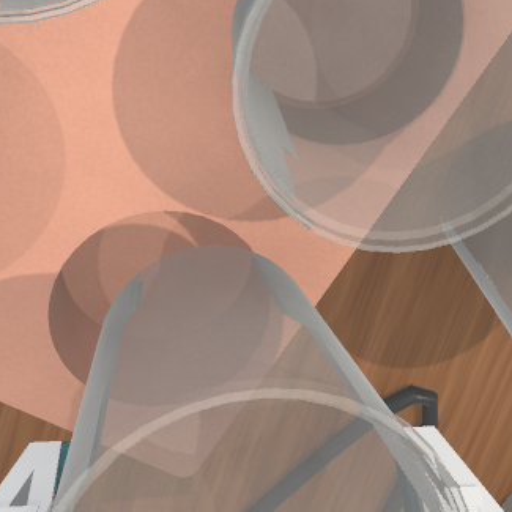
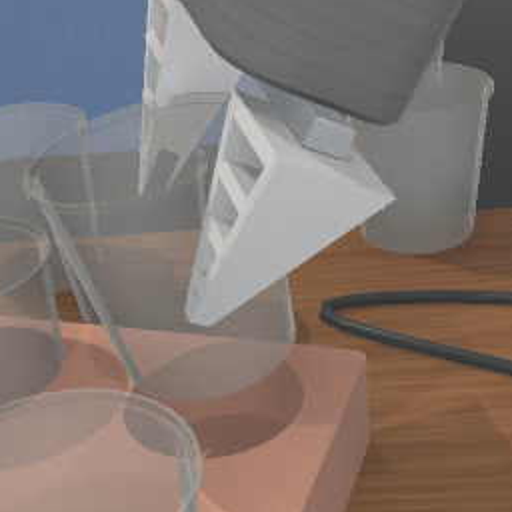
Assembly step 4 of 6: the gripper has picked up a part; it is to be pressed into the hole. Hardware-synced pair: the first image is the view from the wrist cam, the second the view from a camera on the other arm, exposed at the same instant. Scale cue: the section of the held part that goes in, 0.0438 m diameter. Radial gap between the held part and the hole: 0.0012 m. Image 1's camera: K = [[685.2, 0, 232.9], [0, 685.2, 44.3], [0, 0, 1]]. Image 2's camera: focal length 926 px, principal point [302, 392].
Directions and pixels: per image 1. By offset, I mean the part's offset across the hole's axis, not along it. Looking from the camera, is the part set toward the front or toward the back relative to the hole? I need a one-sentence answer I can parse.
It is set toward the back.
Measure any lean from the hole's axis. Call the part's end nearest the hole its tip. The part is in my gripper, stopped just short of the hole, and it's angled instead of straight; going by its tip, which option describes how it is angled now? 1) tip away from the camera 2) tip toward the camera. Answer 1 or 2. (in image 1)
1
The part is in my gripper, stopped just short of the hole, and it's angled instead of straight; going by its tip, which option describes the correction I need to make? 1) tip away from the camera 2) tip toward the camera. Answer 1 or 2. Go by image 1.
2
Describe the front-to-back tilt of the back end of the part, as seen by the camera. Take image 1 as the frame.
Leaning toward the camera
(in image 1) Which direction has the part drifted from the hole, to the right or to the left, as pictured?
It has drifted to the right.
